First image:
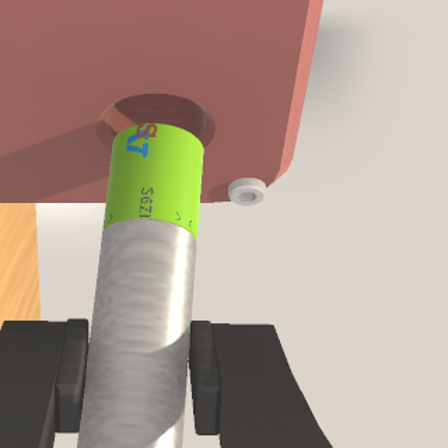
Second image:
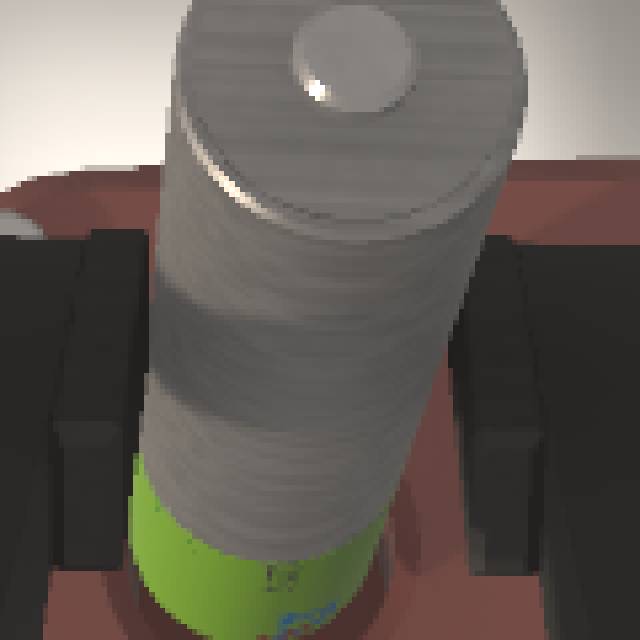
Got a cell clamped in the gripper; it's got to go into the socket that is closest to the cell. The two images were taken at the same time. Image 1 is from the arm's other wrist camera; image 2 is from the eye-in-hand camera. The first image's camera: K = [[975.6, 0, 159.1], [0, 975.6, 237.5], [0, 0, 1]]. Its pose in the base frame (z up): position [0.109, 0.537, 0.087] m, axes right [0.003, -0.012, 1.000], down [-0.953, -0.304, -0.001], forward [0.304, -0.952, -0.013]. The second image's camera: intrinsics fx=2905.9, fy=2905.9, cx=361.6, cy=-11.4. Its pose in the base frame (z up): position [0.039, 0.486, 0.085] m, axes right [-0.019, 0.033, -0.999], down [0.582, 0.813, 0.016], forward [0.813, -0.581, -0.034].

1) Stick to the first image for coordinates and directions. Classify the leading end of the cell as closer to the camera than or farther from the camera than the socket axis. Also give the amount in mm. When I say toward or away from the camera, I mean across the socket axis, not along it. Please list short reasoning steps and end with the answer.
The first image: leading end at x=158, y=145, socket at x=155, y=129
The second image: leading end at x=252, y=526, socket at x=260, y=543
Let g be the gap along the axis, d the offset away from the first image's camera, and s the offset to the right in the first image
s ≈ 0.3 mm
In the first image it looks 1.8 mm out along the axis: 0.82 g + 0.58 d = 1.8
In the second image it looks 0.7 mm out along the axis: 0.23 g + 0.97 d + 0.03 s = 0.7
Solving: g = 2.0 mm, d = 0.2 mm
Answer: farther, 0.2 mm
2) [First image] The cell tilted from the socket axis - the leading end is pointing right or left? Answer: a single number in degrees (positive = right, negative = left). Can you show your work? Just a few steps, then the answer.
Leading end at x=158, y=145
30 mm back along its center line: x=134, y=397
If it were straight, that would be at x=156, y=392
The difference has a component of 22.3 px left
At about 9.85 px/mm, that's 22.3 / 9.85 = 2.3 mm
Its rear end leans asin(2.3 / 30) = 4° that way, so its leading end points right
Answer: 4
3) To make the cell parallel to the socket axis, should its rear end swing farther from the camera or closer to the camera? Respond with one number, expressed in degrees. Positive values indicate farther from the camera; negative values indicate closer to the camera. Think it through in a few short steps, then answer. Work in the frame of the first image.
If it were straight, the cell would be seen about 56° from end-on
It's seen about 59° from end-on
Its rear end leans 59 - 56 = 3° farther from the camera, so its leading end points closer to the camera
Answer: -3
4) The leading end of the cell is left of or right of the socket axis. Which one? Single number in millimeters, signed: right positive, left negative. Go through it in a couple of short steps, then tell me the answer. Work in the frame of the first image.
Leading end at x=158, y=145, socket at x=155, y=129
Gap along the axis ≈ 2.0 mm
Pushed straight in, it lands at x=158, y=131
Its miss has a component of 2.7 px right
Scale that way ≈ 8.59 px/mm
Offset = 2.7 / 8.59 = 0.3 mm
Answer: 0.3
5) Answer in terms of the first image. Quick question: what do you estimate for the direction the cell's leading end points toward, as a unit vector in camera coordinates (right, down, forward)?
[0.08, -0.90, 0.43]
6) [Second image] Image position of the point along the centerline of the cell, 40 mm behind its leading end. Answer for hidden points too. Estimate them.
x=340, y=128
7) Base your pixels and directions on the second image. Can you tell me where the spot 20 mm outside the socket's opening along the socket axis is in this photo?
x=256, y=414
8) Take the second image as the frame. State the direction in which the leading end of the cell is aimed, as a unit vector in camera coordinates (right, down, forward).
[-0.10, 0.47, 0.88]
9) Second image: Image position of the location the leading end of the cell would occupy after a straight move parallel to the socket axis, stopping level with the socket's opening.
x=253, y=537
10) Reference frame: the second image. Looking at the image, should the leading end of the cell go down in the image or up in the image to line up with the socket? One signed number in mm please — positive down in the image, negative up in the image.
0.3
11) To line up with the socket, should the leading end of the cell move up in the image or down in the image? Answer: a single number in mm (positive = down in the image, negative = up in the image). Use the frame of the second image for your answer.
0.3
